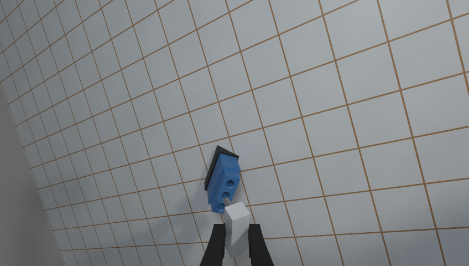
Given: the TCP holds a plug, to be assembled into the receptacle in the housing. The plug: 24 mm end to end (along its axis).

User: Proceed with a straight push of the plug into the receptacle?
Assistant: Not yet. Swing the plug's rear end 17 degrees left and 8 degrees towards the camera, pivoting on its leading end. Turn it 19 degrees clockwise, as seen from its rear end. Shift the plug 2.3 mm right and 2.5 mm away from the camera. Then guide it straight in.
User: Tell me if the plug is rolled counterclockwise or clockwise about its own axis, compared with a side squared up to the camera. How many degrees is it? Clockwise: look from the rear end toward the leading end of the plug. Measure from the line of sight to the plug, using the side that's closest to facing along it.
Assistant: Clockwise, 22 degrees
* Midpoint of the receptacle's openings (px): (225, 195)
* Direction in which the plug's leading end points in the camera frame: [-0.45, -0.41, 0.79]
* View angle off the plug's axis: 51 degrees
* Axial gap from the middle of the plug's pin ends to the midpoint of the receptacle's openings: 22.5 mm
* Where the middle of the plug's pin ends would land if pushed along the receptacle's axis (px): (222, 194)
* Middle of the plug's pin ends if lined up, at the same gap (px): (229, 214)
